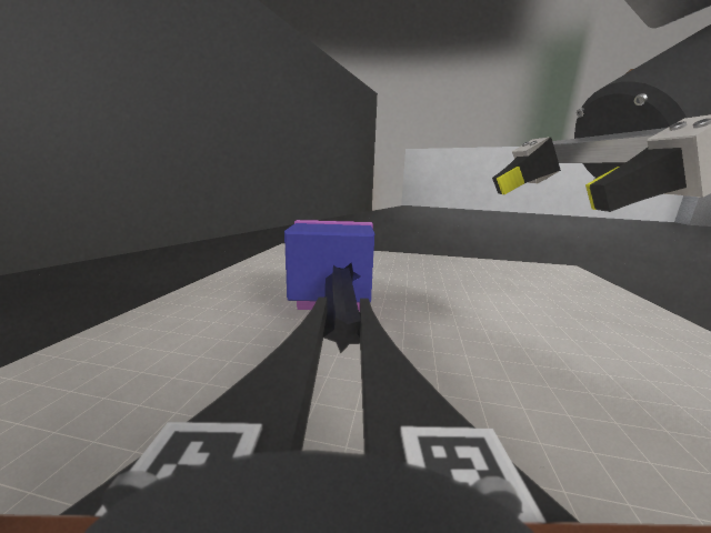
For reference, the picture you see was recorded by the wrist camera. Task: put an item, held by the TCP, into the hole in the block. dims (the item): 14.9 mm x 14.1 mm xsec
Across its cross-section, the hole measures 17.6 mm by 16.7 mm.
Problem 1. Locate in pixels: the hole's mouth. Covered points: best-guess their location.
(346, 276)

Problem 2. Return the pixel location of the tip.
(338, 276)

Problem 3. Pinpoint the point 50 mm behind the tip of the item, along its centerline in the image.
(342, 315)

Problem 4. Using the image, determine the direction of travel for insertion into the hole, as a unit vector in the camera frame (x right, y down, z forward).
[-0.01, -0.28, 0.96]

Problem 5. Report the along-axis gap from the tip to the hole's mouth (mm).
5.6 mm

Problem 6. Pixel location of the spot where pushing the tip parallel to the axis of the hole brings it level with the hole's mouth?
(339, 273)

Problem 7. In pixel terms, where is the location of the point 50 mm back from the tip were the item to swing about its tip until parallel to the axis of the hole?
(332, 315)

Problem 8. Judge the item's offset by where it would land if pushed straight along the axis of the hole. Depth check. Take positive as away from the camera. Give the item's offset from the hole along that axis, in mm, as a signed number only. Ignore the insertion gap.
-1.3

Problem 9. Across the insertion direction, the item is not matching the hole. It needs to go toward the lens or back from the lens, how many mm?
Back from the lens, 1.3 mm.

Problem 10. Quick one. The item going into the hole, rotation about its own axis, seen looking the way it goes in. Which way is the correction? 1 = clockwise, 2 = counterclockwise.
2

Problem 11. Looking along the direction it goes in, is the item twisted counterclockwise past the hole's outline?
No.

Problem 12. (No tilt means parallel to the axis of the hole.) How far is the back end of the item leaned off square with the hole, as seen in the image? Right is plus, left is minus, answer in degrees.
5°

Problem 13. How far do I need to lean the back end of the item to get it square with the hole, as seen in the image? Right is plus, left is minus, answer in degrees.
-5°

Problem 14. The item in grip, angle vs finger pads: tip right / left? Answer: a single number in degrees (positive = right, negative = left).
-5

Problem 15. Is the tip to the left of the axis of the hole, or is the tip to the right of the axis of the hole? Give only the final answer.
Left

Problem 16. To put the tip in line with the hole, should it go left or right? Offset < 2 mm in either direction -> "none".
Right

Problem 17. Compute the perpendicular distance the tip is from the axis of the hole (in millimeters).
4.5 mm
